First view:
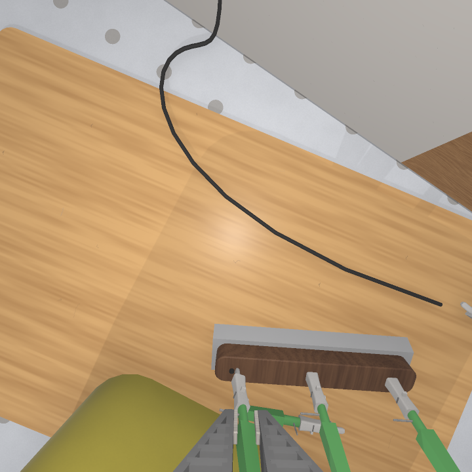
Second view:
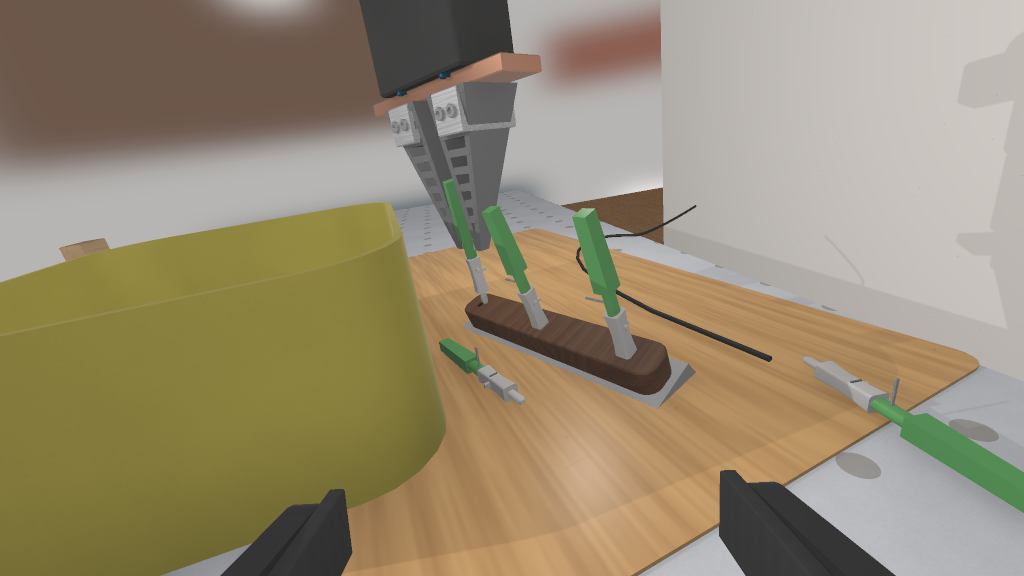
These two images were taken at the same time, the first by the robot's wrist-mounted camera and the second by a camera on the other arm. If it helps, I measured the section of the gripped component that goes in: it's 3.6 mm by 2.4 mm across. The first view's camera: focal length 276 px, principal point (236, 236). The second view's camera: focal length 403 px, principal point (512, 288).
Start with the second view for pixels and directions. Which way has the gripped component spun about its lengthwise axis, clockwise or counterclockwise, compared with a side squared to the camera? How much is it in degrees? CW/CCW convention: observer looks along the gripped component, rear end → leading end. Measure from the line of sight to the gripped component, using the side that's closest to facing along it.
Can't tell exactly from this view: probably between 17° clockwise and 55° counterclockwise. A closer look or another angle would help.
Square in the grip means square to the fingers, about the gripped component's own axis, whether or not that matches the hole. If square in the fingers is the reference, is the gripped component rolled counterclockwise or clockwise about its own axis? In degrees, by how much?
Can't tell exactly from this view: probably between 28° clockwise and 12° counterclockwise. I'd look again from closer, or from another side.
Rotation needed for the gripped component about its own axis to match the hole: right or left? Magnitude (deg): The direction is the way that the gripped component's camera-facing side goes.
Unclear from this view: probably between 10° left and 31° right. A closer look or another angle would help.
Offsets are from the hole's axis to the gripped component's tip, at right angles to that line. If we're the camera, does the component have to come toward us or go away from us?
away from us
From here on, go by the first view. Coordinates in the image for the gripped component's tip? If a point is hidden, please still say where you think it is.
(237, 369)
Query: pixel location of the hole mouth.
(231, 371)
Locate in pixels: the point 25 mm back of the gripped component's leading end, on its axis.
(241, 403)
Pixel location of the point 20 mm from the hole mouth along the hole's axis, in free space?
(230, 401)
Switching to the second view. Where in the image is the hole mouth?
(480, 304)
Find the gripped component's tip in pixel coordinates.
(485, 302)
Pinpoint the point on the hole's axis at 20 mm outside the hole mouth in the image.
(465, 275)
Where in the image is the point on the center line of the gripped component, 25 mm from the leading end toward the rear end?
(474, 263)
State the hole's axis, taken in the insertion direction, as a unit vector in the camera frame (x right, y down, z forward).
[0.36, 0.79, 0.50]
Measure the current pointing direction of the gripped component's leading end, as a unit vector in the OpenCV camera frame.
[0.21, 0.84, 0.50]
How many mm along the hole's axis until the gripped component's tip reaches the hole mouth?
0.5 mm
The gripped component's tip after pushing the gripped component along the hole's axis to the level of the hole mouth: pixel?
(486, 303)
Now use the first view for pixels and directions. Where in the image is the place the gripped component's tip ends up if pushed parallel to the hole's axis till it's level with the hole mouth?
(237, 369)
